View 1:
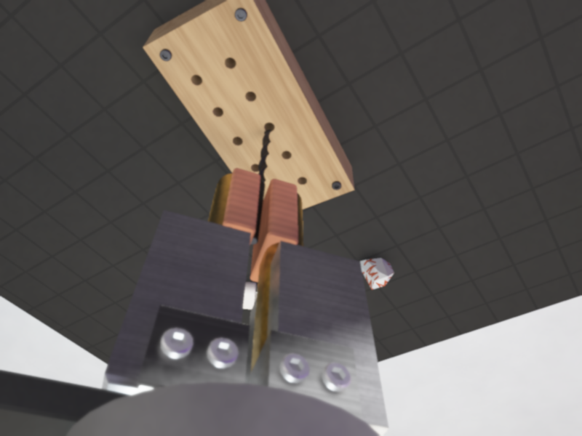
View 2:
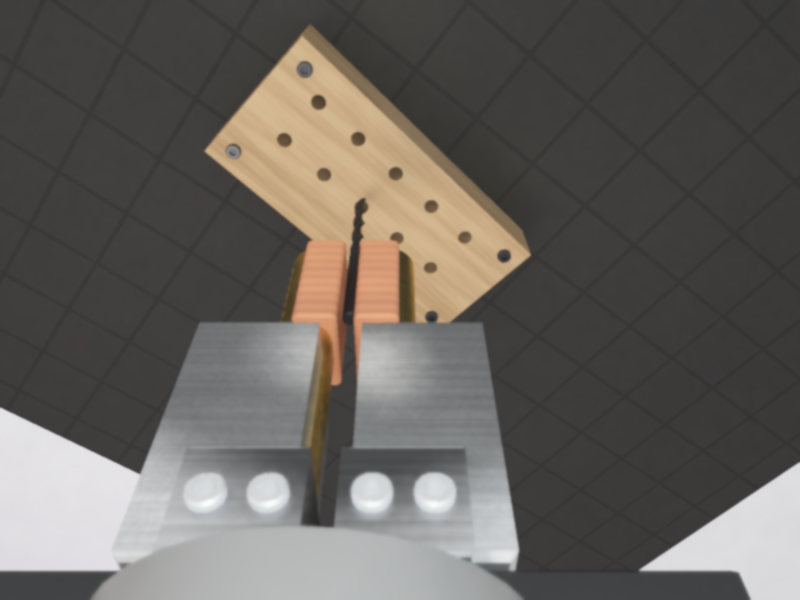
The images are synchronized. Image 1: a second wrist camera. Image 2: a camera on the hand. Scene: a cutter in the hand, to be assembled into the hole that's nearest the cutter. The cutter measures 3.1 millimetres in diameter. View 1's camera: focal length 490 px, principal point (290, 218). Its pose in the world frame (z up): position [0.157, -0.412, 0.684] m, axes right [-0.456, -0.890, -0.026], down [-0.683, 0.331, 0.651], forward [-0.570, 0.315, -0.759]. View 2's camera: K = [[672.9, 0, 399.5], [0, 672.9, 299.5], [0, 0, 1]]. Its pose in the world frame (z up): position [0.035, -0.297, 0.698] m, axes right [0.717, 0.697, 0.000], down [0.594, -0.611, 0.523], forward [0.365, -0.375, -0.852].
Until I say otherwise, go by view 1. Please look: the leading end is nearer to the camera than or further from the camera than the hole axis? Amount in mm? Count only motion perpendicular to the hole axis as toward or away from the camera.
further, 2 mm
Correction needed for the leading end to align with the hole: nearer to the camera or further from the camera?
nearer
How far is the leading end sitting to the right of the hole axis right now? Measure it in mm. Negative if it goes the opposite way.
0
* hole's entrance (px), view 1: (269, 127)
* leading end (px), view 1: (267, 131)
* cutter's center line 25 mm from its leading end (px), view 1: (262, 170)
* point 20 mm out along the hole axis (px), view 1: (265, 157)
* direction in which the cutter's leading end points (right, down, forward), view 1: [0.04, -0.65, 0.76]
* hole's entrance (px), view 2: (361, 207)
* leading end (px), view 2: (361, 201)
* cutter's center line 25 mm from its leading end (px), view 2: (357, 242)
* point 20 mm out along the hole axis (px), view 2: (357, 239)
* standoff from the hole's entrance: 0 mm
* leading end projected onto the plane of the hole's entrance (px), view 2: (361, 201)
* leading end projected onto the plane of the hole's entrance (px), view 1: (267, 131)
